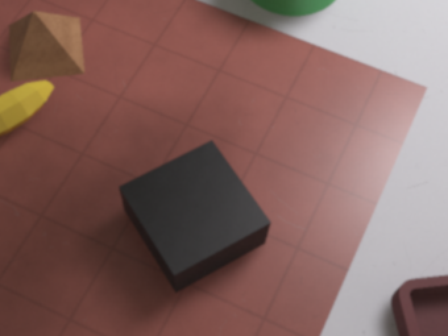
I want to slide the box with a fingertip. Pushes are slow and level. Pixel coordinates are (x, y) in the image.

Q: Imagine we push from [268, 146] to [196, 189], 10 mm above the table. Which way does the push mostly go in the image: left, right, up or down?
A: left

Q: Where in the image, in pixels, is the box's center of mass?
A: [194, 215]

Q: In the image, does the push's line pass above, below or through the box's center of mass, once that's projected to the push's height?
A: Above it

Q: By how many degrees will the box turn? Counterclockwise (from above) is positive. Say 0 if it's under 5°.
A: 26
